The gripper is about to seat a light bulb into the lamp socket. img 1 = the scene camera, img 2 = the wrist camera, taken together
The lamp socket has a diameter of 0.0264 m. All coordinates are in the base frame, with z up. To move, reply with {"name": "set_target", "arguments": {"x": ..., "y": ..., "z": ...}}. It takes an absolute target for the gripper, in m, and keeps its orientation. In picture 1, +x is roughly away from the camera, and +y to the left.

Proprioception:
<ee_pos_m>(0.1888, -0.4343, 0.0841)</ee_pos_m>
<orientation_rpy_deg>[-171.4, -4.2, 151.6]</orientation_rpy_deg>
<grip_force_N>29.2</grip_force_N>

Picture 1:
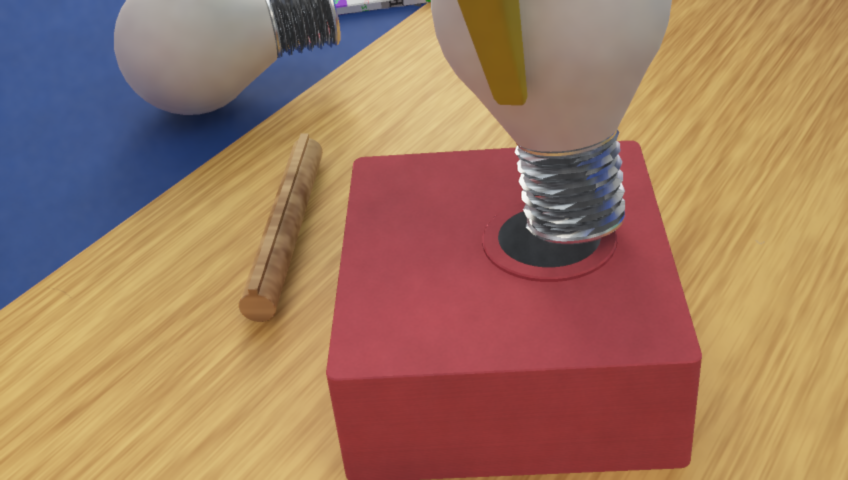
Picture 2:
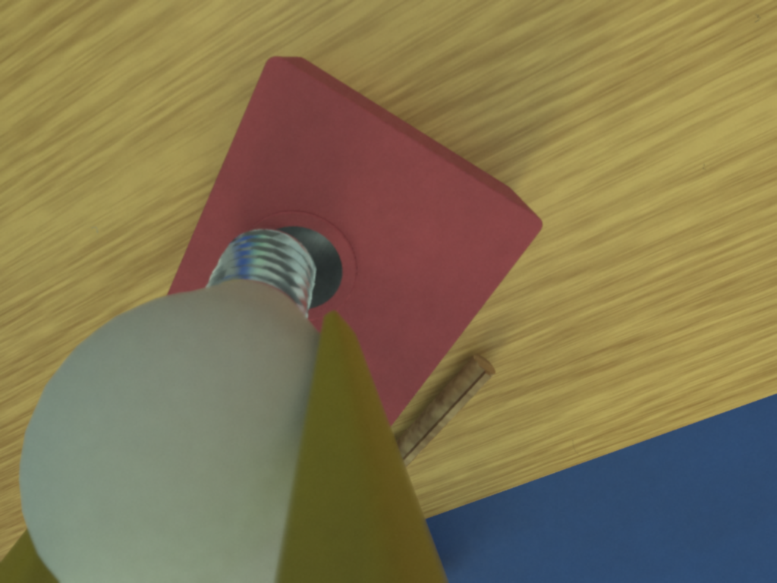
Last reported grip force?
29.2 N
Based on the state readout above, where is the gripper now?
(0.1888, -0.4343, 0.0841)
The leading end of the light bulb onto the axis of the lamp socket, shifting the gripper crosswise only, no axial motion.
{"name": "set_target", "arguments": {"x": 0.1874, "y": -0.4272, "z": 0.0841}}
